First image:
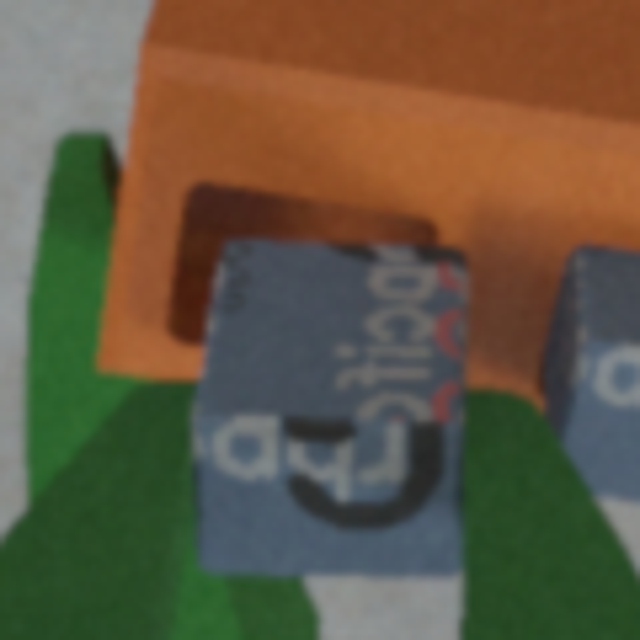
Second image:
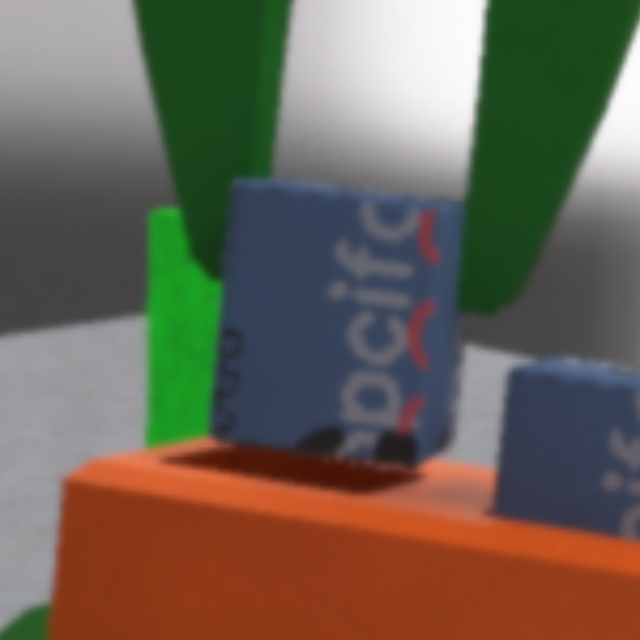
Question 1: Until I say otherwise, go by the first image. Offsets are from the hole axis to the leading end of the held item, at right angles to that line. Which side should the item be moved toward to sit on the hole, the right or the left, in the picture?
left

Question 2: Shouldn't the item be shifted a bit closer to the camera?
Yes

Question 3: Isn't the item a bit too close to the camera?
No

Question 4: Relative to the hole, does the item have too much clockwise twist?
No.
